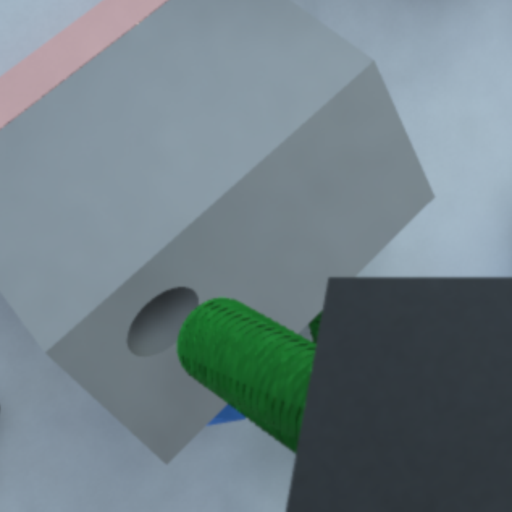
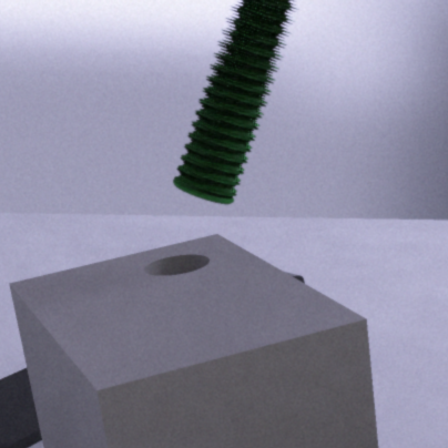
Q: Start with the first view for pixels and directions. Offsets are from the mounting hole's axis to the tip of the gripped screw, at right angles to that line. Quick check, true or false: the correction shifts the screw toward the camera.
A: False
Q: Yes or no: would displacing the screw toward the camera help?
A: No
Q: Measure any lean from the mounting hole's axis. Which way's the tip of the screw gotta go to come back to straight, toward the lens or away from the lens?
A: Toward
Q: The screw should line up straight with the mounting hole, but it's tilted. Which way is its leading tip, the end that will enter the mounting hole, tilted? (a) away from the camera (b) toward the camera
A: a
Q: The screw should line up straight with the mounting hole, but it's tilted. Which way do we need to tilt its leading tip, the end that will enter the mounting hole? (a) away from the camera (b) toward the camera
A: b
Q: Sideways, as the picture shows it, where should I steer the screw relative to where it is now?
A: Further left
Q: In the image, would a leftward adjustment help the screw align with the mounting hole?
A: Yes
